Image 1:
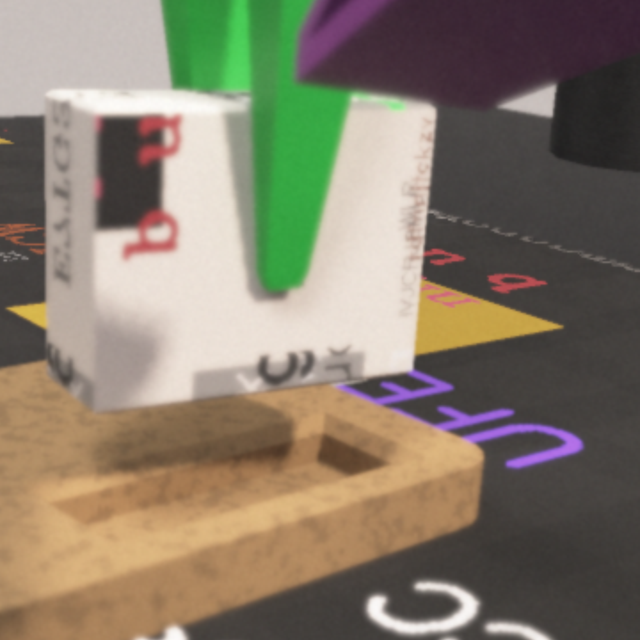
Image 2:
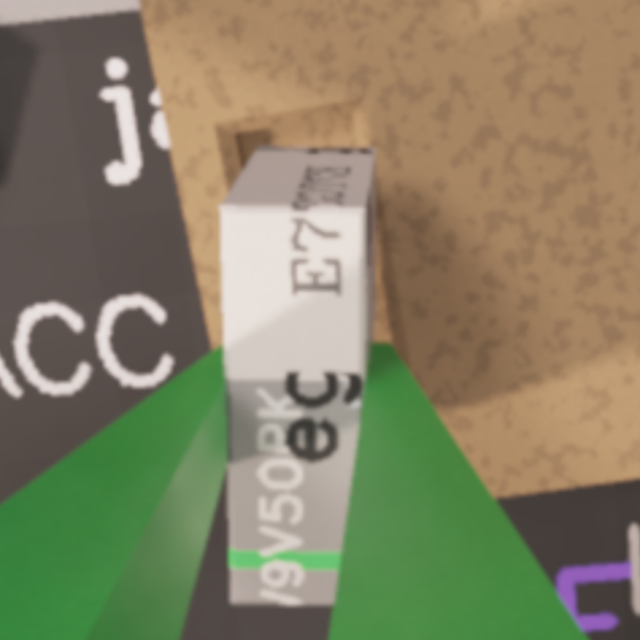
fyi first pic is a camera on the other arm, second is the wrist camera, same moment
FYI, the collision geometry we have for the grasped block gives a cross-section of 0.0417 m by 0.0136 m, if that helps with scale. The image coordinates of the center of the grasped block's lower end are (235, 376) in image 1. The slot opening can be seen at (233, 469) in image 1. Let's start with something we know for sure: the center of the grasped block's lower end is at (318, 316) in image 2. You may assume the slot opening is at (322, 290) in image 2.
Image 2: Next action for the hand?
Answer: Twist the grasped block 10° anticlockwise, as seen from its rear end. Then guide it straight in.
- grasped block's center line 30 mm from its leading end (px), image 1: (246, 119)
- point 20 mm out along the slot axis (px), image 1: (240, 310)
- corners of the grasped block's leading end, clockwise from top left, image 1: (53, 380), (349, 345), (405, 373), (96, 414)
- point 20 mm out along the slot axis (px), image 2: (310, 338)
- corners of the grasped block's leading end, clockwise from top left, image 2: (263, 149), (371, 151), (369, 472), (269, 470)
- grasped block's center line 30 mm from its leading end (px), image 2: (296, 407)
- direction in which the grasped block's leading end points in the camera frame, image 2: [0.04, -0.28, 0.96]
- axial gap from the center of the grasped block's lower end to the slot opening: 12 mm
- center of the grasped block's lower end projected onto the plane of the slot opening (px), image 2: (324, 289)
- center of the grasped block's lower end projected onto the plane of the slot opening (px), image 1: (231, 469)
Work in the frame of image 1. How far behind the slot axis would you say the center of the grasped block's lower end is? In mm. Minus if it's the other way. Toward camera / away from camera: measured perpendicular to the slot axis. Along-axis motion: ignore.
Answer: 0
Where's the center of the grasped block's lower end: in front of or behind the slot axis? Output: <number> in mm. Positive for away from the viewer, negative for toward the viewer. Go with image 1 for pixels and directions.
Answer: 0
